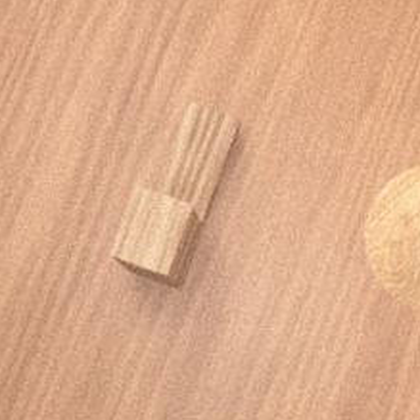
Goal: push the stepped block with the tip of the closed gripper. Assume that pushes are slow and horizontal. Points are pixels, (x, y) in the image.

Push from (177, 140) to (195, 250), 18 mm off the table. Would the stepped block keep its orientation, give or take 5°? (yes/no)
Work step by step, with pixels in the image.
In the image, it goes mostly down.
The center of mass is at (171, 217).
The push's line passes right of the center of mass.
Pushing down, right of the center of mass, turns it clockwise.
Answer: no
